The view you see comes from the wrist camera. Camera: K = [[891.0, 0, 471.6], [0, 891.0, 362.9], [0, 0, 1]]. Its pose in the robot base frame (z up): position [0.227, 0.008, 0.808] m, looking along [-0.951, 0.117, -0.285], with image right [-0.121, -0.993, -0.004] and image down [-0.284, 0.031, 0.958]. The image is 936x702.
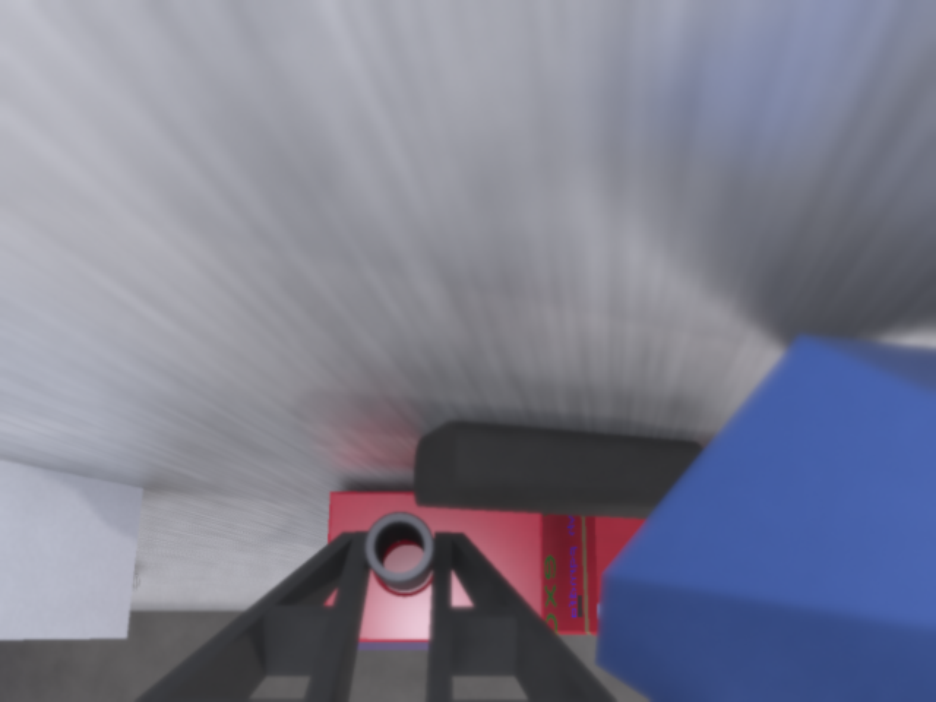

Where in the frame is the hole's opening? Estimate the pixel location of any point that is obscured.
[405, 562]
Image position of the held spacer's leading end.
[404, 561]
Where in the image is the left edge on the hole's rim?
[376, 562]
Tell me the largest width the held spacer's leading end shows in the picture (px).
58
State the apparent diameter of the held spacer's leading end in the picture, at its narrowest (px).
57
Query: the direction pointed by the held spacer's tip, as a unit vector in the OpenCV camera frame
[-0.05, 0.28, 0.96]
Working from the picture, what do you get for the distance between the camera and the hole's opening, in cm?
14.0 cm
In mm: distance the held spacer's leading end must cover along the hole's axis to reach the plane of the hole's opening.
Can't tell exactly when looking along the axis: about 0 to 10 mm. A look from the side would help.
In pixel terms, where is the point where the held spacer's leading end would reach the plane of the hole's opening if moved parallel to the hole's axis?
[405, 562]
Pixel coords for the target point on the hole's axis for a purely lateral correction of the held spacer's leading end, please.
[404, 561]
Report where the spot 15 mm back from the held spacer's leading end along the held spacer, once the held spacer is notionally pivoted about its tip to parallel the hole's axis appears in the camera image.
[401, 553]
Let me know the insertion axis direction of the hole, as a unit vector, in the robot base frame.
[-0.99, 0.17, 0.00]
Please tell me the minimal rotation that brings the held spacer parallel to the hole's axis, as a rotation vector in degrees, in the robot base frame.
[0, 0, 0]
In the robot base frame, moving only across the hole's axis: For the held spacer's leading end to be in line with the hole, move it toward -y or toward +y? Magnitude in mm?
0.0 mm
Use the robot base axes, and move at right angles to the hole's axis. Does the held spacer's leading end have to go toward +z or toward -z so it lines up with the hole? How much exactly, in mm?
0.0 mm
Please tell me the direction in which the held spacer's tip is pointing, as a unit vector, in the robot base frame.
[-0.99, 0.17, 0.00]
